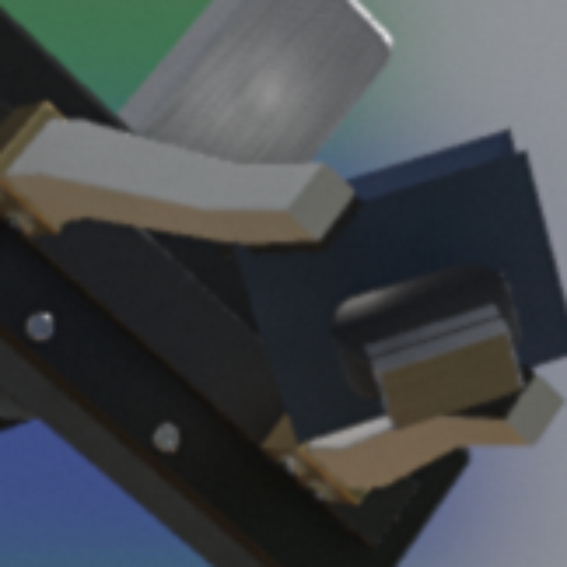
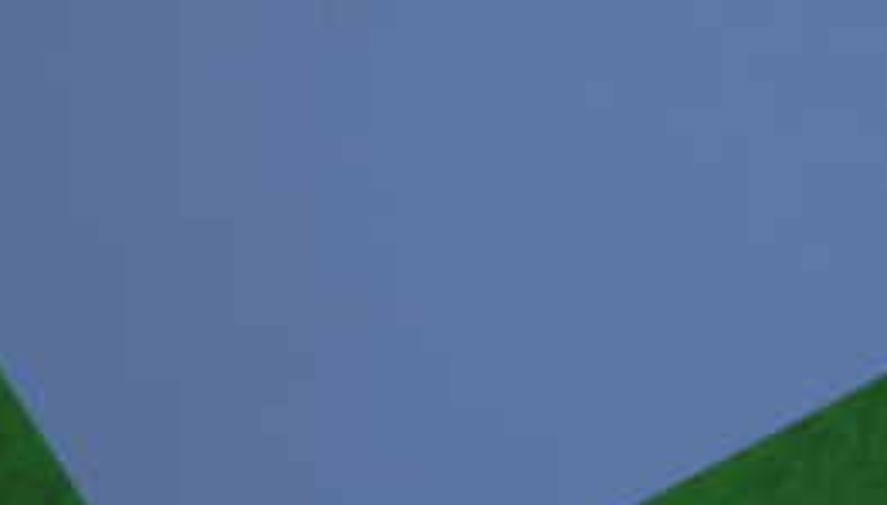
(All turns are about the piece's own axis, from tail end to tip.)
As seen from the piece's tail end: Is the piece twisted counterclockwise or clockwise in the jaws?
Counterclockwise

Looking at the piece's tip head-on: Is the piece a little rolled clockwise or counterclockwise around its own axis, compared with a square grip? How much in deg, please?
Clockwise, 27°
